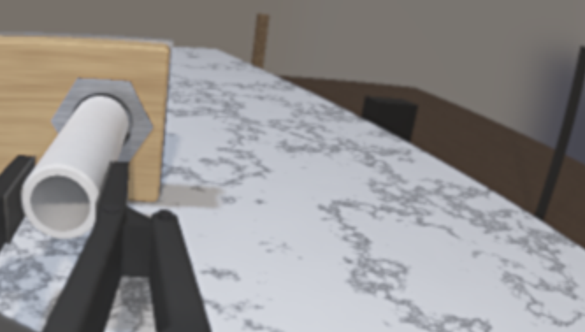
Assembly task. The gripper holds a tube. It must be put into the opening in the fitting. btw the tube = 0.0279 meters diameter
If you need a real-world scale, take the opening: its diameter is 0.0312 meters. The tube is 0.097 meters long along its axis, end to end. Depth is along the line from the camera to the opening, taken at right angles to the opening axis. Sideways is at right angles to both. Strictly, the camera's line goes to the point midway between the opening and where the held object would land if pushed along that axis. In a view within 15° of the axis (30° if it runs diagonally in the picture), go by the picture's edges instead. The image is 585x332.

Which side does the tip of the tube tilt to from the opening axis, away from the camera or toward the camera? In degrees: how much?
0°
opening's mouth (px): [101, 123]
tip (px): [100, 123]
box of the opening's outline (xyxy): [72, 95, 130, 151]
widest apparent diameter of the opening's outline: 59 px
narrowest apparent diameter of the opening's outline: 56 px
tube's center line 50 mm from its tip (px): [83, 156]
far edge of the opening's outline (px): [89, 148]
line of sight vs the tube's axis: 18°
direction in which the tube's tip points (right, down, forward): [0.02, -0.44, 0.90]
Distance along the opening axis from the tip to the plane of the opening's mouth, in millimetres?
Can't tell exactly from this far: about 0 to 22 mm. A closer look would help.
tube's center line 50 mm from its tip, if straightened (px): [84, 156]
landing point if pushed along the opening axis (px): [103, 118]
